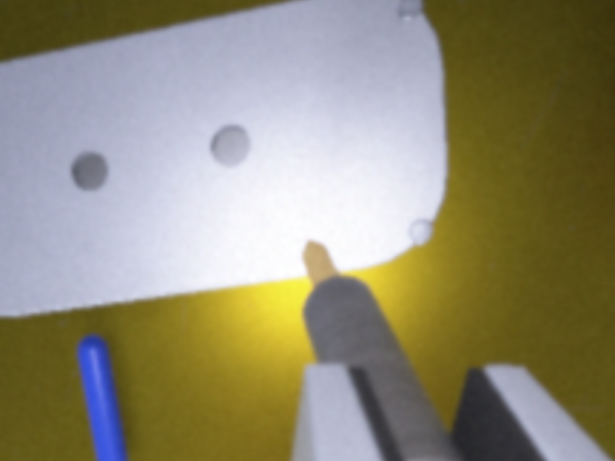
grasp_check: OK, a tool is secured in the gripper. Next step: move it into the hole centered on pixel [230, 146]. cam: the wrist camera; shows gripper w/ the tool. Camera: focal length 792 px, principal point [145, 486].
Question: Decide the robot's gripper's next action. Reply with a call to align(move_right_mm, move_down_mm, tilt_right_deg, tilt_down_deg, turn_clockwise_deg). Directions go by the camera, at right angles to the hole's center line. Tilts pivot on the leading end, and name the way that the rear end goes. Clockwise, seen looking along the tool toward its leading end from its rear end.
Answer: align(-16.0, -17.9, -10, -21, 0)
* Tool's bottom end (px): [308, 240]
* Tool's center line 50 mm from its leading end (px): [358, 355]
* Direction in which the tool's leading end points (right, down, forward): [0.02, -0.60, 0.80]
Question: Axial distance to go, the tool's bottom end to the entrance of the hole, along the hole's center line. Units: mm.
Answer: Hard to tell from nearly end-on: roughly 0 to 7 mm. A look from the side would settle it.
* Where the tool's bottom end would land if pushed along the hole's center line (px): [308, 240]
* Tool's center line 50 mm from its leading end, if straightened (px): [306, 230]
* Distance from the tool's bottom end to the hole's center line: 24.0 mm
